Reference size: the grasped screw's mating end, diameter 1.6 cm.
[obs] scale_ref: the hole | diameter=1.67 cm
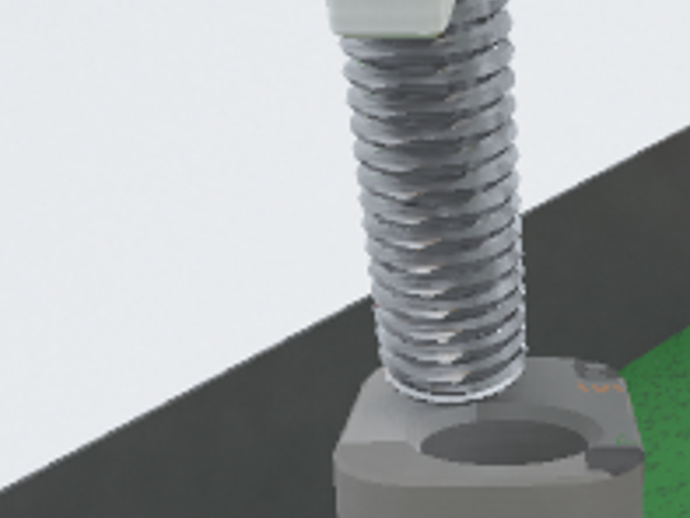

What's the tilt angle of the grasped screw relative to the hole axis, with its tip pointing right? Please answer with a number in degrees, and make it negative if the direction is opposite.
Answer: 2

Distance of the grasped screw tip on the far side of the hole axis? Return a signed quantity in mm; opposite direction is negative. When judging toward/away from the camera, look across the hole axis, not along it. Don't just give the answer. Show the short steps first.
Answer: Tip at (455, 366), hole at (504, 431)
Gap along the axis ≈ 2.5 mm
Pushed straight in, it lands at (455, 388)
Its miss has a component of 43.9 px to the far side
Scale that way ≈ 2.88 px/mm
Offset = 43.9 / 2.88 = 15.2 mm
Answer: 15.2

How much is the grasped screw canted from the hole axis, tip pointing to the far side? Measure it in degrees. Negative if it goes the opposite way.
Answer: 19

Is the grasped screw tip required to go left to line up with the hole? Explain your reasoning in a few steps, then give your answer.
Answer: Tip at (455, 366), hole at (504, 431)
Gap along the axis ≈ 2.5 mm
Pushed straight in, it lands at (455, 388)
Its miss has a component of 47.6 px left
Scale that way ≈ 9.66 px/mm
Offset = 47.6 / 9.66 = 4.9 mm
Answer: No
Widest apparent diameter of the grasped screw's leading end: 133 px
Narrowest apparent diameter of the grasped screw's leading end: 74 px
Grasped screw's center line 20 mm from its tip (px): (440, 198)
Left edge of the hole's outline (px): (419, 433)
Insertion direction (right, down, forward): [-0.01, 0.93, 0.36]
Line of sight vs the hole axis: 72°
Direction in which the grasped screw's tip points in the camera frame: [0.01, 0.77, 0.64]
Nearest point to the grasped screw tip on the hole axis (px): (504, 407)
